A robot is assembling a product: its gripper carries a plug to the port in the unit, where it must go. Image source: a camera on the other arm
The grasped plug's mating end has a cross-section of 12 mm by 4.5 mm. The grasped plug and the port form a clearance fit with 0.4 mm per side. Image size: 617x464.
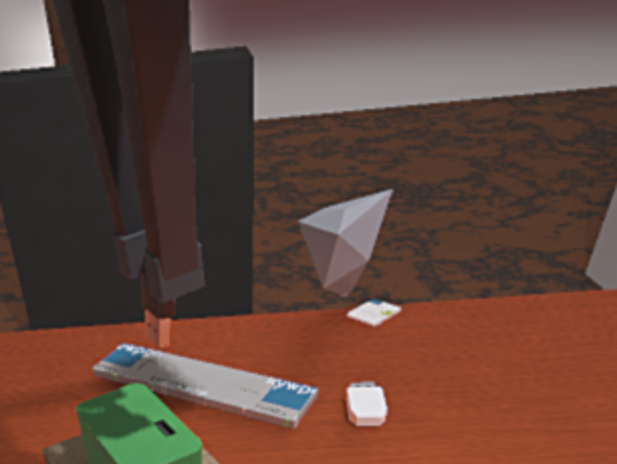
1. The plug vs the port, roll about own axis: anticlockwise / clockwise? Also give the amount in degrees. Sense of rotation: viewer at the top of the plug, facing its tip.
Can't tell exactly from this view: somewhere between 14.0° clockwise and 15.0° anticlockwise. I'd look again from closer, or from another side.

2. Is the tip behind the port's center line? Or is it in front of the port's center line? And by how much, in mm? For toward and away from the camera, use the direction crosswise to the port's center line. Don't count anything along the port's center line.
in front, 0.6 mm

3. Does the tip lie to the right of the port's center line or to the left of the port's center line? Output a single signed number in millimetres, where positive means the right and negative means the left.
+0.6

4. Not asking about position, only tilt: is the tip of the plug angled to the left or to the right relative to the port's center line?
left

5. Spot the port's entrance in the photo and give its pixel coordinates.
(164, 428)

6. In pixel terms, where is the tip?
(156, 340)

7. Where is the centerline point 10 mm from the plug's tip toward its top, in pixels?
(157, 316)

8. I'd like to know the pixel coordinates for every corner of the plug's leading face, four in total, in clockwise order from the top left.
(144, 334), (154, 332), (169, 345), (159, 347)

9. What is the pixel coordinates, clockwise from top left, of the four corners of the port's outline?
(152, 422), (163, 418), (177, 433), (166, 437)

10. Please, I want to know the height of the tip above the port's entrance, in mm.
42.9 mm

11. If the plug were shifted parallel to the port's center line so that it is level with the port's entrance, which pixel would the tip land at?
(166, 428)
